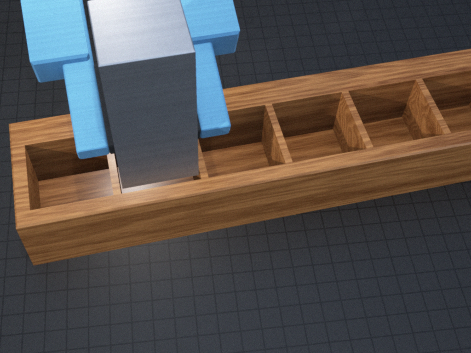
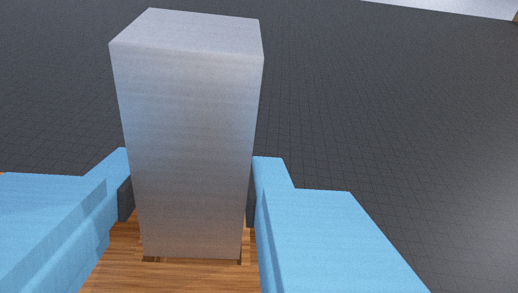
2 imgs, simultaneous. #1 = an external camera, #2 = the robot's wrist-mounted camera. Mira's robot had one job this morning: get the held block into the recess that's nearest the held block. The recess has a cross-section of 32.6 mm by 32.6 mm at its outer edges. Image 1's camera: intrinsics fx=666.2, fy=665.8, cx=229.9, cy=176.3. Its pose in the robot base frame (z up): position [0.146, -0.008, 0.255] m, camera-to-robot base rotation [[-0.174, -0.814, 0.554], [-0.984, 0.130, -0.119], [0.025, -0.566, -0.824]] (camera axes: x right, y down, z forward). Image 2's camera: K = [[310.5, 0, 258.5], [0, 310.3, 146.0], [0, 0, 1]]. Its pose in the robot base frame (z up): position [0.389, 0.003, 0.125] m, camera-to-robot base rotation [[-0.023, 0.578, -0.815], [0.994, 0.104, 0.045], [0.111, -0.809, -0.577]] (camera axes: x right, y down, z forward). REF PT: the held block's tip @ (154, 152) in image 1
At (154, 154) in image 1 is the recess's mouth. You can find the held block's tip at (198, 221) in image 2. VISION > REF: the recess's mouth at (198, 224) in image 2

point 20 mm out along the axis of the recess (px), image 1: (151, 123)
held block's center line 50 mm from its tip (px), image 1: (144, 67)
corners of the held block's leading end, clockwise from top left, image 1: (113, 130), (183, 118), (197, 174), (123, 188)
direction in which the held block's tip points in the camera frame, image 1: [-0.02, 0.57, 0.82]
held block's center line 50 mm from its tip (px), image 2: (197, 101)
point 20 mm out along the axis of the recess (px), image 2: (198, 185)
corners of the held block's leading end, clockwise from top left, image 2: (165, 191), (239, 195), (237, 258), (146, 255)
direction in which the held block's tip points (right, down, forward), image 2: [-0.11, 0.81, 0.58]
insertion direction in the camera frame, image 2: [-0.11, 0.81, 0.58]
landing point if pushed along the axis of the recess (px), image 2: (198, 224)
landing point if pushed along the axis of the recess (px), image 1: (154, 154)
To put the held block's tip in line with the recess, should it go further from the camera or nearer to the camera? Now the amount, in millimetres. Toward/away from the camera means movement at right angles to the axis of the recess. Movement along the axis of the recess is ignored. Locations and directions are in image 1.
0.0 mm
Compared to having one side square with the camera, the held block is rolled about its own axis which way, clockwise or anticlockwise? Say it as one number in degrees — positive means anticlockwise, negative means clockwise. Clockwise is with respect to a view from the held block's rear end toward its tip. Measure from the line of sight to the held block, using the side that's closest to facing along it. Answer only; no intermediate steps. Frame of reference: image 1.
4
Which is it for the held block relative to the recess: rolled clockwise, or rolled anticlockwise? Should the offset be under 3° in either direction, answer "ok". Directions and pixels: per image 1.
ok
